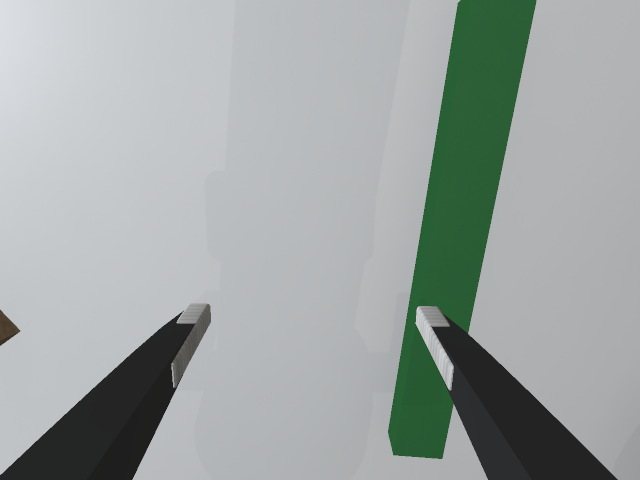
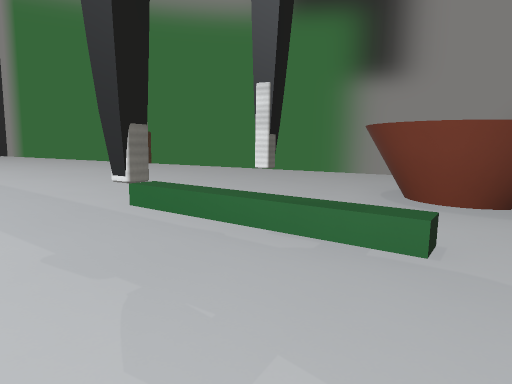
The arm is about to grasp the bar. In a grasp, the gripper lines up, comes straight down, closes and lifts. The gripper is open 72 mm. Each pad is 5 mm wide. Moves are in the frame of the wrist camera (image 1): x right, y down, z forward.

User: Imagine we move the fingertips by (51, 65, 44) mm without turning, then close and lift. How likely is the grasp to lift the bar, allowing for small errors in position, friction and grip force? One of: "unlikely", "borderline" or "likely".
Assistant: likely
